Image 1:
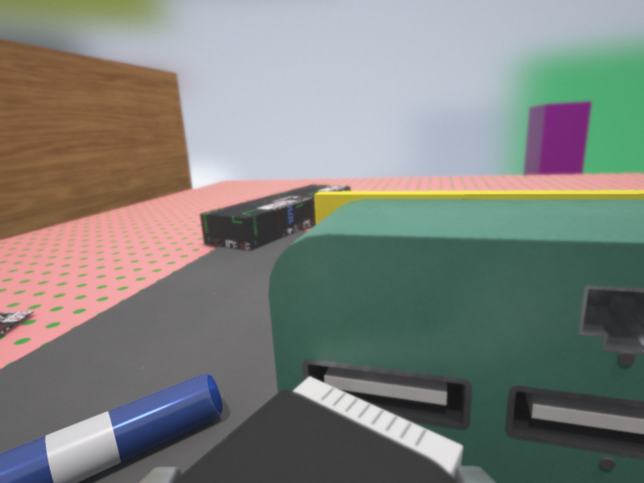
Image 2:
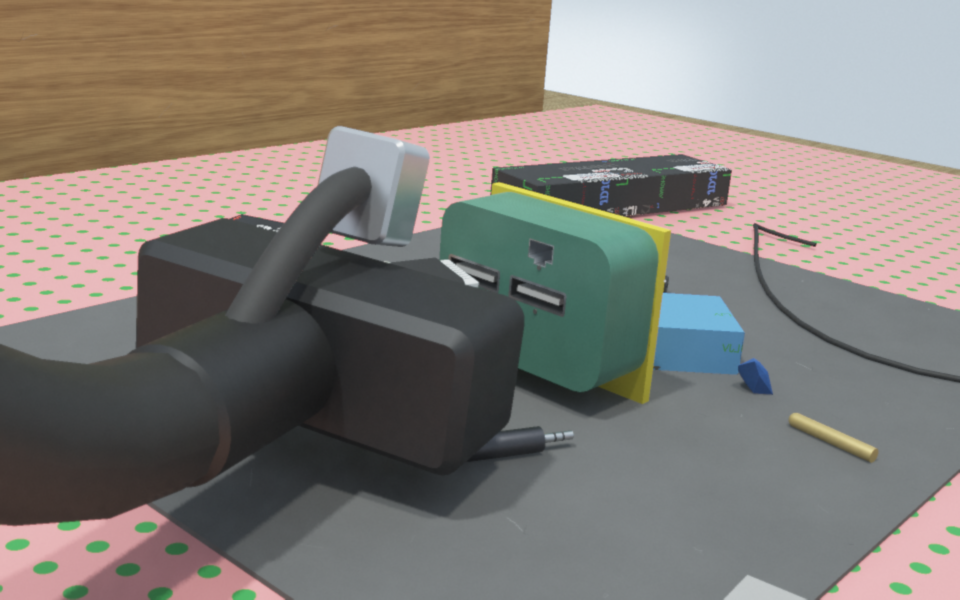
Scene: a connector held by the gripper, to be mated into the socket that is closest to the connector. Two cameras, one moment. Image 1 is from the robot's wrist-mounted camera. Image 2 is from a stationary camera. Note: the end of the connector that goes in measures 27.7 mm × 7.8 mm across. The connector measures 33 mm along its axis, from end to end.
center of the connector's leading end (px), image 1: (376, 425)
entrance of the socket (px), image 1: (382, 392)
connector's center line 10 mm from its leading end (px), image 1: (344, 468)
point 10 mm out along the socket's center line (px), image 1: (372, 432)
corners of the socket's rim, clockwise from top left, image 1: (307, 363), (465, 384), (463, 424), (310, 400)
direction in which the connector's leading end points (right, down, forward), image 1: [0.58, -0.27, 0.77]
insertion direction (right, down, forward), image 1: [0.29, -0.28, 0.92]
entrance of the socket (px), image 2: (473, 273)
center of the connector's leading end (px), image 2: (462, 279)
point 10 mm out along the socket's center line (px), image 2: (457, 277)
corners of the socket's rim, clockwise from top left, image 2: (450, 256), (498, 272), (496, 290), (449, 273)
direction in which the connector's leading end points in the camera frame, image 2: [0.88, -0.12, 0.47]
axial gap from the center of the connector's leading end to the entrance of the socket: 6.6 mm
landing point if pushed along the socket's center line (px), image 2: (473, 276)
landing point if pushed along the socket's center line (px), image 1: (382, 399)
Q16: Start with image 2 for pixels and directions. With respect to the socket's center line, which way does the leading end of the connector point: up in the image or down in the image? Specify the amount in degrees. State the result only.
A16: 7° down
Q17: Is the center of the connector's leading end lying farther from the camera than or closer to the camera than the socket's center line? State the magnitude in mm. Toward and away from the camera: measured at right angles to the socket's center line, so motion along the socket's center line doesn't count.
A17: 0.6 mm farther
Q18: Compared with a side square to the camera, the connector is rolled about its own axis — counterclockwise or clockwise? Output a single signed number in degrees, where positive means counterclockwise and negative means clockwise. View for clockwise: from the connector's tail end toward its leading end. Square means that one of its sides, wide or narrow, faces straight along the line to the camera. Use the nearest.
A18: -24
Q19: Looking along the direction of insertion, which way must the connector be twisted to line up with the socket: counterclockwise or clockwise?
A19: counterclockwise
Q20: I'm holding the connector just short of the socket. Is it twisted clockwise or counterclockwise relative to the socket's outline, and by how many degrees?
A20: Clockwise, 3 degrees.
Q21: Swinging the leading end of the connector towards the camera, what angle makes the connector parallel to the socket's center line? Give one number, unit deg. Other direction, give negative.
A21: -17
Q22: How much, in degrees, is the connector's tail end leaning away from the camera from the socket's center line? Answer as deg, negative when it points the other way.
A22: 17
